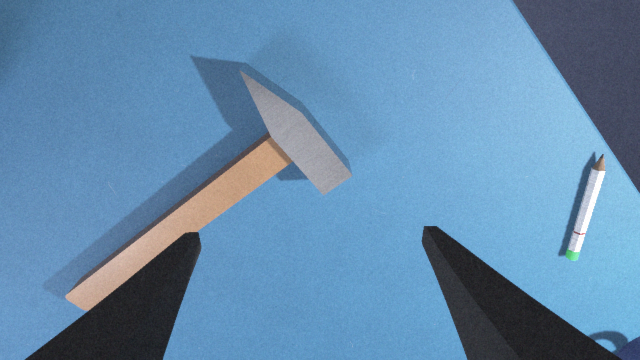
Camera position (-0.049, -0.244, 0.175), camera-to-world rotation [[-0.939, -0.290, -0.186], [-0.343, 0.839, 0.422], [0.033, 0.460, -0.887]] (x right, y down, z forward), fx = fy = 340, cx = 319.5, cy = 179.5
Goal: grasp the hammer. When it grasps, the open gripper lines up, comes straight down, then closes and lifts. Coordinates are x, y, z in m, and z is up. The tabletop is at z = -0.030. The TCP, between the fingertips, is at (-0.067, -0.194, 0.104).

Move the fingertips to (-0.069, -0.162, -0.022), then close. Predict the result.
A finger hits the hammer on the way in.

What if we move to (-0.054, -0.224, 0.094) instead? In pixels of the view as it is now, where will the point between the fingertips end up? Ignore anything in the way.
(300, 98)

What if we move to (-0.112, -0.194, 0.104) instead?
(462, 277)

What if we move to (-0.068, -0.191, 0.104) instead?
(310, 247)
